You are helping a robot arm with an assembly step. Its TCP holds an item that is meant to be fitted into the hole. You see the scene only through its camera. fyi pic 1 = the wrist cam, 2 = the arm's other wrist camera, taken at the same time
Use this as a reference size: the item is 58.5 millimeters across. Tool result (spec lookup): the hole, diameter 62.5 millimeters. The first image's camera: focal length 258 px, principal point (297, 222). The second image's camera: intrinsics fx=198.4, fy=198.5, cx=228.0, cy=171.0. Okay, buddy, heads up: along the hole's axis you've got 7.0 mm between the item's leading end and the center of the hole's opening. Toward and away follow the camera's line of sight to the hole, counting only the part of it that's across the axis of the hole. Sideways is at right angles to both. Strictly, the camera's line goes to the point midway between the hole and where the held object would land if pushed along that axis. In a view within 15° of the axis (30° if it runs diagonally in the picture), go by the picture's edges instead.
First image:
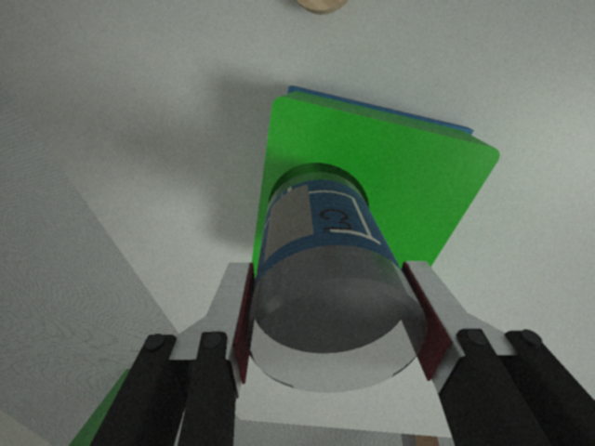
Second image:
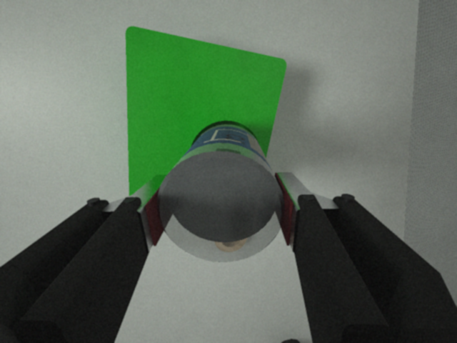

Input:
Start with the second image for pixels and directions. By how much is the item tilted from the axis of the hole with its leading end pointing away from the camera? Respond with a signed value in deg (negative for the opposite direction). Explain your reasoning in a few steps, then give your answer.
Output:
Leading end at (227, 159)
50 mm back along its center line: (223, 184)
If it were straight, that would be at (240, 184)
The difference has a component of 7.1 px toward the camera
At about 1.47 px/mm, that's 7.1 / 1.47 = 4.8 mm
Its rear end leans asin(4.8 / 50) = 6° that way, so its leading end points away from the camera
Answer: 6

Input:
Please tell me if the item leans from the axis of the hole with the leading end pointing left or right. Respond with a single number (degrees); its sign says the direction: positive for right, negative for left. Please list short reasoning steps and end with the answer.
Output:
Leading end at (227, 159)
50 mm back along its center line: (223, 184)
If it were straight, that would be at (240, 184)
The difference has a component of 14.3 px left
At about 1.64 px/mm, that's 14.3 / 1.64 = 8.7 mm
Its rear end leans asin(8.7 / 50) = 10° that way, so its leading end points right
Answer: 10
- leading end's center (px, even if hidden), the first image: (315, 217)
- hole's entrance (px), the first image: (317, 212)
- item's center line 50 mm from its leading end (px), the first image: (325, 276)
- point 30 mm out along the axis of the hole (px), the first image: (310, 238)
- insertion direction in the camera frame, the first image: [0.18, -0.50, 0.85]
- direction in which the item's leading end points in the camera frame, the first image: [-0.02, -0.52, 0.85]
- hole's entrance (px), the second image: (225, 157)
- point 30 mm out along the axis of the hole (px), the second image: (232, 169)
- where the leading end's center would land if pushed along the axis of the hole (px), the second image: (225, 157)
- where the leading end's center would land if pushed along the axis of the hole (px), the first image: (317, 212)
